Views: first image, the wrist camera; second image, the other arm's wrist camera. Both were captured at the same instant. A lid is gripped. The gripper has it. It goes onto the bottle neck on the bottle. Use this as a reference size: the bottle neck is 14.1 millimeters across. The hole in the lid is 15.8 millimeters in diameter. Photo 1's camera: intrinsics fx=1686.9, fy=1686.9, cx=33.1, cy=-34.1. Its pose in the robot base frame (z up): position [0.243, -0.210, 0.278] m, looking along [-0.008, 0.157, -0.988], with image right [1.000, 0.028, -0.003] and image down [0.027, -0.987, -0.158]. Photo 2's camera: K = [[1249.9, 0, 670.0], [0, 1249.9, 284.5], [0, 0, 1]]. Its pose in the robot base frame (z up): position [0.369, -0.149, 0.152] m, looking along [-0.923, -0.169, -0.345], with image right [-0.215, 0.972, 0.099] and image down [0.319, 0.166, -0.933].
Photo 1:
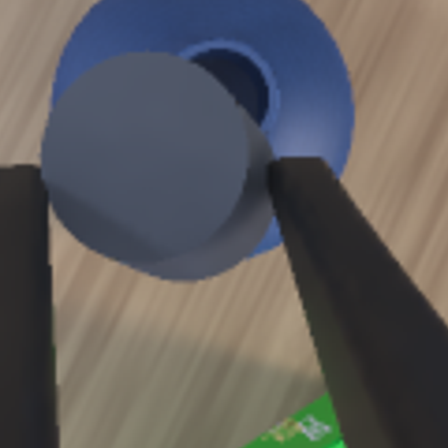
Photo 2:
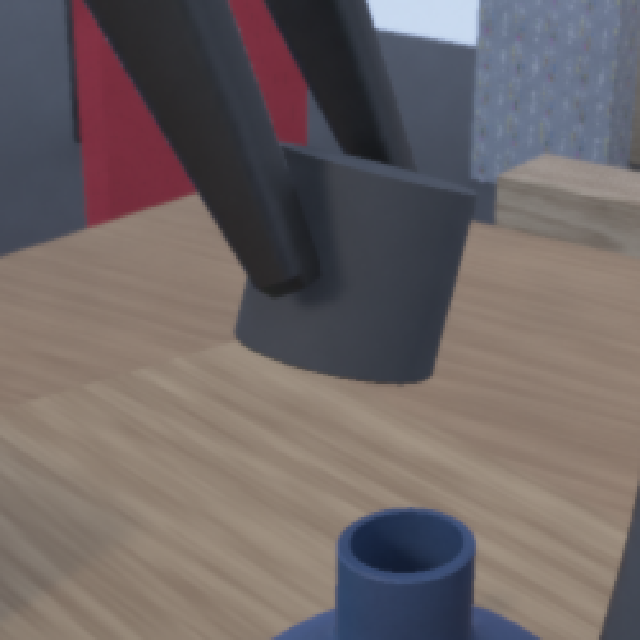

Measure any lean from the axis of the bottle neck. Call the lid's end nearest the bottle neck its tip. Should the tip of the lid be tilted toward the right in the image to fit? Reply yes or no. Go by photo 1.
no
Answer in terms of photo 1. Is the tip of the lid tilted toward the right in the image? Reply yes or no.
yes
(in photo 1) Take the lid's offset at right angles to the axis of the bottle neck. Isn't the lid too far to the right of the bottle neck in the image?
No
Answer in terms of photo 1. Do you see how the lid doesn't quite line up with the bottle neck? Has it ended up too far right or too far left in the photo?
It's ended up too far left.
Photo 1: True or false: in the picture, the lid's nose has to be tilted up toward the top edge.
True
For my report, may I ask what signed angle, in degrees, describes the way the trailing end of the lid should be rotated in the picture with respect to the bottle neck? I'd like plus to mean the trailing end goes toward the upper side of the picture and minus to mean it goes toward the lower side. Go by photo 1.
-6.6°
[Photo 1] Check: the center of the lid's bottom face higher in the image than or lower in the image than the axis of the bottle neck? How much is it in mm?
10.8 mm lower
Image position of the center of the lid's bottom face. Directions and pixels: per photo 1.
x=183, y=185
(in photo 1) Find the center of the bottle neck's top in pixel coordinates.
x=220, y=97
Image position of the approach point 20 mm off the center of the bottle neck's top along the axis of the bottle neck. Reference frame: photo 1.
x=240, y=81
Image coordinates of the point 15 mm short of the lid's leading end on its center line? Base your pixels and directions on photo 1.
x=153, y=163
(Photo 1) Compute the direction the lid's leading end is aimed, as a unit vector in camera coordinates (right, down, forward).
[0.28, 0.26, 0.92]
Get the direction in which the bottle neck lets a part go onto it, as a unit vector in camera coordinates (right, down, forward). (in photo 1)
[0.00, 0.16, 0.99]
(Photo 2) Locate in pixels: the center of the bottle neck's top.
x=407, y=541
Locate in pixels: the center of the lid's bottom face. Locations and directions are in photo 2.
x=334, y=355
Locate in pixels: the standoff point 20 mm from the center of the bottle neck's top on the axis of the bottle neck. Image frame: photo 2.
x=412, y=364
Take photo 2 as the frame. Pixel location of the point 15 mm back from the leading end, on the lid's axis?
x=368, y=215
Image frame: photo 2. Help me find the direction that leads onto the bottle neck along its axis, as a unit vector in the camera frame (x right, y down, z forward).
[-0.10, 0.93, 0.35]
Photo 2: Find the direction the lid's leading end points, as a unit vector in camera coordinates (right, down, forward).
[-0.26, 0.96, 0.09]
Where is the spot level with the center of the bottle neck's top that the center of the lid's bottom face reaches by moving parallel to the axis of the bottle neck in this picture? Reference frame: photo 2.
x=333, y=495
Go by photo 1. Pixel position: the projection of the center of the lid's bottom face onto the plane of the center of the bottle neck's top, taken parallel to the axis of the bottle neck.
x=171, y=189
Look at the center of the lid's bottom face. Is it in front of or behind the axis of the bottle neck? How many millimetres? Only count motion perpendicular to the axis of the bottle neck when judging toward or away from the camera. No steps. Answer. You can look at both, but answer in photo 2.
9.6 mm behind
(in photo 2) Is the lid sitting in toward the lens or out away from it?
out
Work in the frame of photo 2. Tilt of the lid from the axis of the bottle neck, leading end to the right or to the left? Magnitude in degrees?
12.3 deg left
